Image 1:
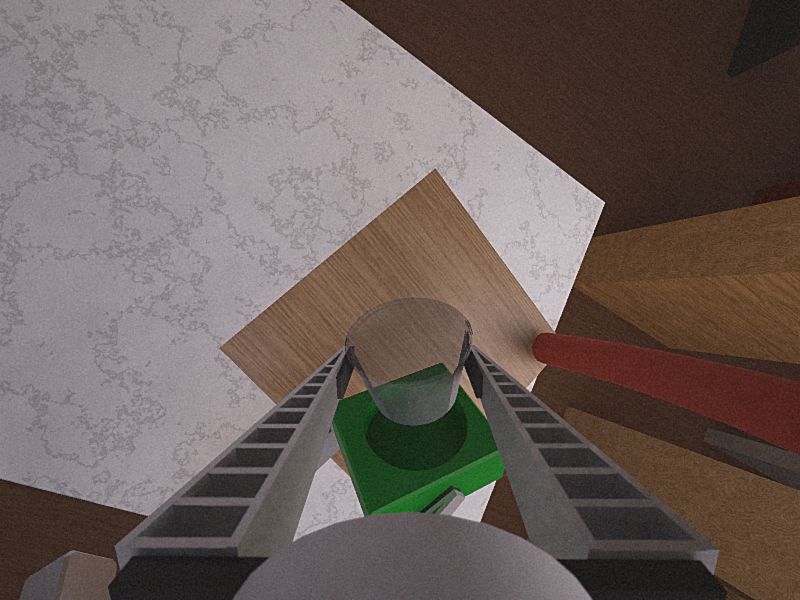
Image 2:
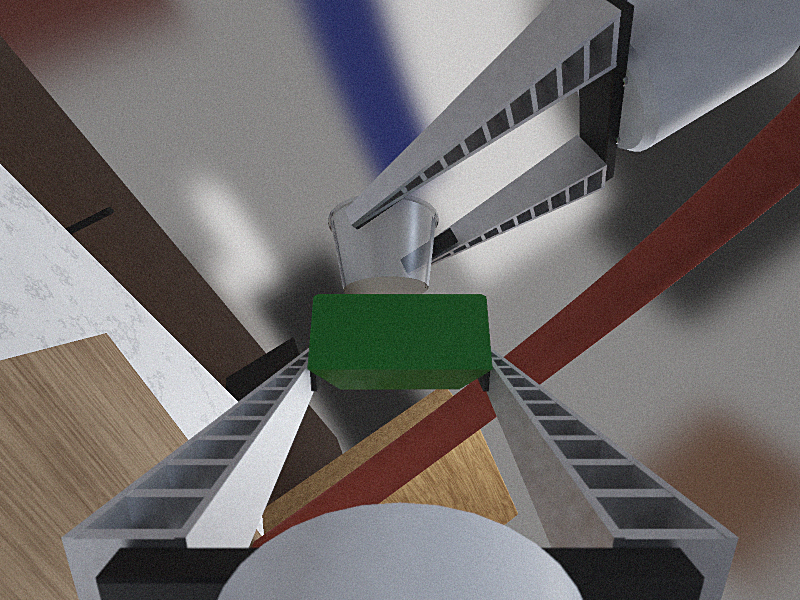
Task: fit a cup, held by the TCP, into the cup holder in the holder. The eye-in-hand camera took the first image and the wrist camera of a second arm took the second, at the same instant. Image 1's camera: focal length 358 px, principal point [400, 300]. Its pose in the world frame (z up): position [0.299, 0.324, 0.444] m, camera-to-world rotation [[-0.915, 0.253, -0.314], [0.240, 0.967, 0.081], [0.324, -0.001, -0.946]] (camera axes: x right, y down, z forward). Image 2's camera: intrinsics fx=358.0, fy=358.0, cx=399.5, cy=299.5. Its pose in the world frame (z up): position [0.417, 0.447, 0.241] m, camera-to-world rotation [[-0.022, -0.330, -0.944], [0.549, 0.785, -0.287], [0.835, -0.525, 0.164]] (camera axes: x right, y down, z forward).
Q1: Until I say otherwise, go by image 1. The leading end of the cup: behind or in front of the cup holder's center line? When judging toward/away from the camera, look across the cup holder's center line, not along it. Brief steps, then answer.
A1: Image 1: leading end at [415, 389], cup holder at [415, 420]
Image 2: leading end at [386, 289], cup holder at [397, 320]
Let g be the gap along the axis, d the offset away from image 1's camera, and s the offset to the right in image 1
s ≈ -0.1 mm
In image 1 it looks 15.5 mm out along the axis: 0.58 g + 0.82 d = 15.5
In image 2 it looks 15.9 mm out along the axis: 0.96 g - 0.13 d - 0.24 s = 15.9
Solving: g = 17.4 mm, d = 6.6 mm
Final answer: Behind
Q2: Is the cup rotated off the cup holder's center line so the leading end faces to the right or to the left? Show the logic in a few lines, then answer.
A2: Leading end at [415, 389]
30 mm back along its center line: [409, 347]
If it were straight, that would be at [415, 347]
The difference has a component of 5.8 px to the left
At about 2.1 px/mm, that's 5.8 / 2.1 = 2.8 mm
Its back end leans asin(2.8 / 30) = 5° that way, so its leading end points to the right
Final answer: Right
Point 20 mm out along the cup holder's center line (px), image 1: [415, 396]
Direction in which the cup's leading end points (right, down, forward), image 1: [0.11, 0.81, 0.58]
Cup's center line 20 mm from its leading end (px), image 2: [384, 253]
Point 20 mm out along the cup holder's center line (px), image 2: [397, 283]
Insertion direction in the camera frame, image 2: [0.00, 0.94, -0.33]
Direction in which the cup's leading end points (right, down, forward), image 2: [0.04, 0.97, -0.25]
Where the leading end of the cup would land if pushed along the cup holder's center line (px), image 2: [385, 322]
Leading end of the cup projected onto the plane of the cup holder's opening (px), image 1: [415, 410]
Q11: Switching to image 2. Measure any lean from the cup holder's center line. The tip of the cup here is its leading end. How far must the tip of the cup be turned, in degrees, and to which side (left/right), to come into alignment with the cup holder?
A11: 3 degrees, left
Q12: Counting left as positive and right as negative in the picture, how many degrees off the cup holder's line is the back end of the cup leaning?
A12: 3°
